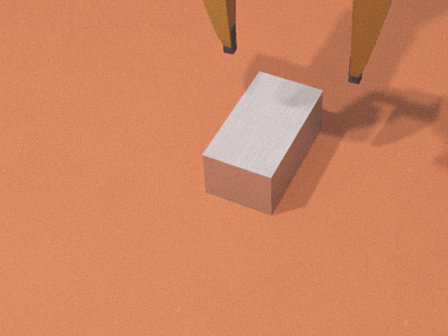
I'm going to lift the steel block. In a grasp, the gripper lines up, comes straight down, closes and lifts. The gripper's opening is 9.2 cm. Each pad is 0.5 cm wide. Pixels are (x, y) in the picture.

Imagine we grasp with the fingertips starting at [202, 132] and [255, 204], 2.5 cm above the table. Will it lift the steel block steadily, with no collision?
No
